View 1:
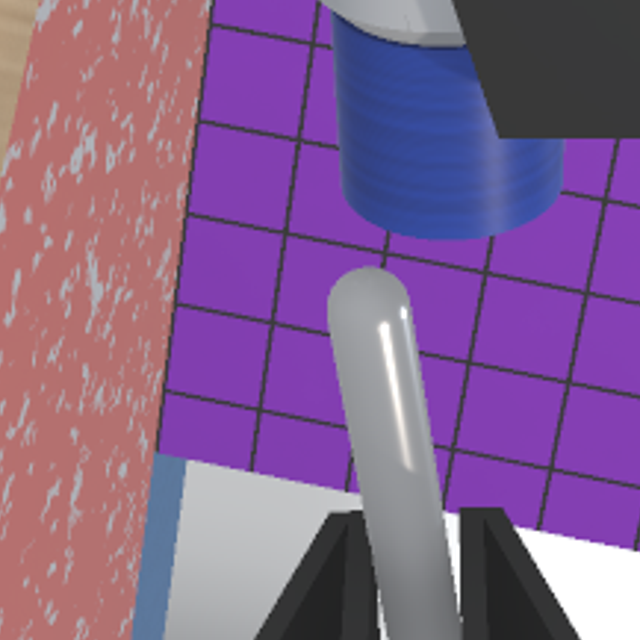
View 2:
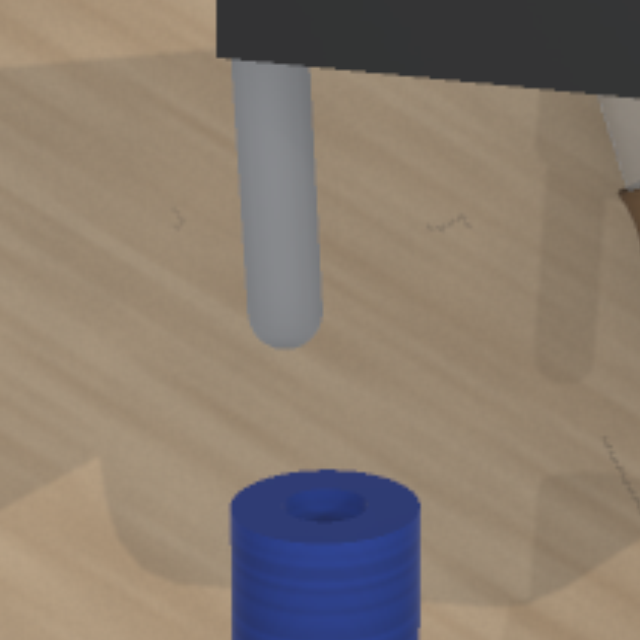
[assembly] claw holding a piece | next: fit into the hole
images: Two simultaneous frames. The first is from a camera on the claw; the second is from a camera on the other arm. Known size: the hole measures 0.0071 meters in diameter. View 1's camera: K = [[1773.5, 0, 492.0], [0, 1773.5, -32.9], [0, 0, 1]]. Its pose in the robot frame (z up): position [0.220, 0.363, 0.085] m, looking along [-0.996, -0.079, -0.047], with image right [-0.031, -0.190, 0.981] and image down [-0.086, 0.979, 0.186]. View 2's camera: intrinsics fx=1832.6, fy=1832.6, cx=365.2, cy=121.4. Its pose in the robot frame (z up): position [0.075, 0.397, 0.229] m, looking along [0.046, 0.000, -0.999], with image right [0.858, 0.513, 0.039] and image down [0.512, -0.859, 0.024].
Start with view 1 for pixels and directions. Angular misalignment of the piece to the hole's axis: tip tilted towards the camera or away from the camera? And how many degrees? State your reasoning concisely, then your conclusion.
Tip at (362, 276)
30 mm back along its center line: (413, 565)
If it were straight, that would be at (379, 577)
The difference has a component of 7.9 px away from the camera
At about 8.98 px/mm, that's 7.9 / 8.98 = 0.9 mm
Its back end leans asin(0.9 / 30) = 2° that way, so its tip points towards the camera
So: towards, 2°

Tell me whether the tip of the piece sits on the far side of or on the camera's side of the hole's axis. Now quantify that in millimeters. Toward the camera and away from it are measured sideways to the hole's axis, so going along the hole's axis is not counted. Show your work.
View 1: tip at (362, 276), hole at (452, 176)
View 2: tip at (287, 346), hole at (325, 505)
Let g be the gap along the axis, d the offset away from view 1's camera, and s the offset to the right in view 1
s ≈ -6.8 mm
In view 1 it looks 7.2 mm out along the axis: 0.84 g - 0.54 d - 0.02 s = 7.2
In view 2 it looks -3.2 mm across the axis (right is positive): -0.98 d - 0.18 s = -3.2
Solving: g = 11.3 mm, d = 4.5 mm
So: far side, 4.5 mm

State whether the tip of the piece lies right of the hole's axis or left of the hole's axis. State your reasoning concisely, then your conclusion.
Tip at (362, 276), hole at (452, 176)
Gap along the axis ≈ 11.3 mm
Pushed straight in, it lands at (355, 148)
Its miss has a component of 95.3 px left
Scale that way ≈ 14.09 px/mm
Offset = 95.3 / 14.09 = 6.8 mm
So: left

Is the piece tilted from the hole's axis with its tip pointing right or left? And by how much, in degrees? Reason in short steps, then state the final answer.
Tip at (362, 276)
30 mm back along its center line: (413, 565)
If it were straight, that would be at (379, 577)
The difference has a component of 34.0 px right
At about 12.15 px/mm, that's 34.0 / 12.15 = 2.8 mm
Its back end leans asin(2.8 / 30) = 5° that way, so its tip points left
So: left, 5°
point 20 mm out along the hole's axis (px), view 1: (458, 402)
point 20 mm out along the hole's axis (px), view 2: (324, 269)
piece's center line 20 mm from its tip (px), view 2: (273, 119)
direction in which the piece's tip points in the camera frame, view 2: [0.04, 0.96, 0.27]
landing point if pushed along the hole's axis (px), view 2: (288, 471)

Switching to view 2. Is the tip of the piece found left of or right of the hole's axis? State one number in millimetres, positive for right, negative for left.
-3.1

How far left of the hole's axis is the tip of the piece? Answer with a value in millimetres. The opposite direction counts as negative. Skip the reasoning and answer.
3.1
